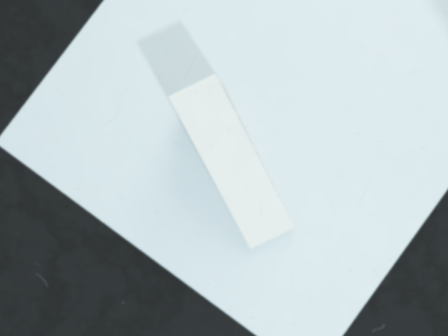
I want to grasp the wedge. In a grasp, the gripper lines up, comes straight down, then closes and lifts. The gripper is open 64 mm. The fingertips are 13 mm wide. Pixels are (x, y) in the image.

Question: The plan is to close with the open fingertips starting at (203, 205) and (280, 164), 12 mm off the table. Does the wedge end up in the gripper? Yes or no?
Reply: Yes
